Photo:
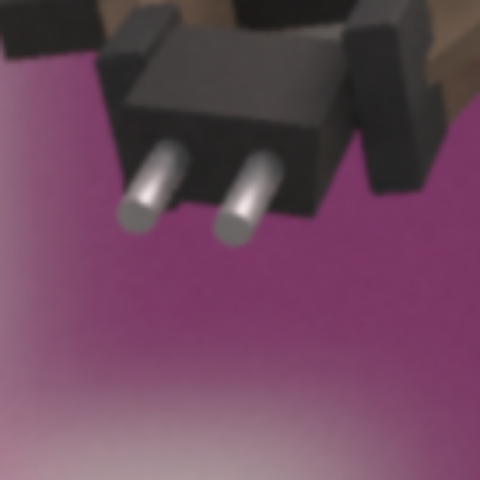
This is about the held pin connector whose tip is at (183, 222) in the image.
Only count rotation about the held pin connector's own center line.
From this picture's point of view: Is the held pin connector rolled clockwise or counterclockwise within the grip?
clockwise
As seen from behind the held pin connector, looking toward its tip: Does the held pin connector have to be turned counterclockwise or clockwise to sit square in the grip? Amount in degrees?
13 deg clockwise
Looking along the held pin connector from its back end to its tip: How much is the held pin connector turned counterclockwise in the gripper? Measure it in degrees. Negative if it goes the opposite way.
13
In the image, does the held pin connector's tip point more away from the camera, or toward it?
toward
